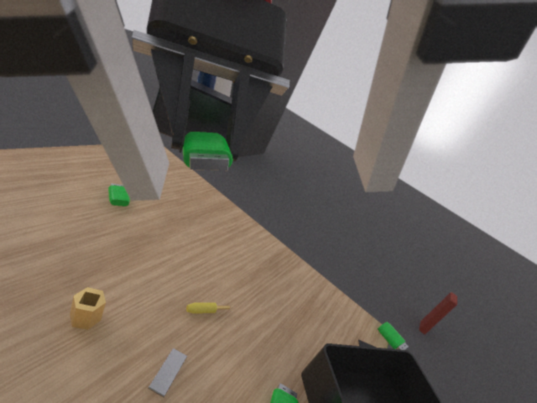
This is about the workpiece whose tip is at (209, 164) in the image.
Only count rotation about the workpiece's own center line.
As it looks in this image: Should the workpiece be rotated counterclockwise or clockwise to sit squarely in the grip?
clockwise
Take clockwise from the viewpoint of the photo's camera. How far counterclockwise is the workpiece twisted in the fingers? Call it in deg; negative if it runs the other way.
+9.9
